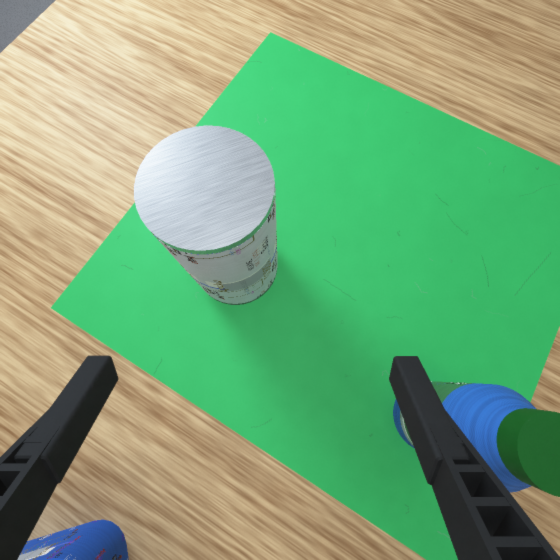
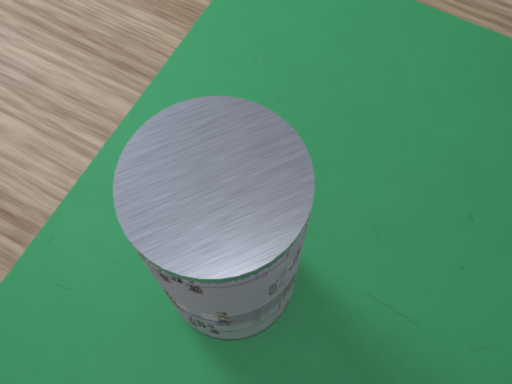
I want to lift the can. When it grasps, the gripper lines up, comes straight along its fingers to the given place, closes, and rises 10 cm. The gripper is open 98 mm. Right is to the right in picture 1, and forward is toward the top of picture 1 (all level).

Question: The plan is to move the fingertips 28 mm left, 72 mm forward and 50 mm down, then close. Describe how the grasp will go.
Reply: It's held firmly, and lifts cleanly.

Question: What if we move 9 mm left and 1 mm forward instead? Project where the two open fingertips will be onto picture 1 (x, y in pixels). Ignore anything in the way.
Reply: (90, 363) and (364, 363)

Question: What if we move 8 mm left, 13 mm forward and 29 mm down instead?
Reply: (133, 338) and (350, 339)

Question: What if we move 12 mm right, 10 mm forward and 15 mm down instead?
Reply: (166, 343) and (407, 343)

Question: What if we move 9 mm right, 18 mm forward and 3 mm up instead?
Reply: (143, 316) and (414, 316)

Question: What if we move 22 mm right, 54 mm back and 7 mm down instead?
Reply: (171, 535) and (464, 536)

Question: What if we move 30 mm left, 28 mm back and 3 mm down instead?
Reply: (23, 451) and (308, 452)

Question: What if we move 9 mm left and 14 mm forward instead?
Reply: (96, 329) and (363, 329)
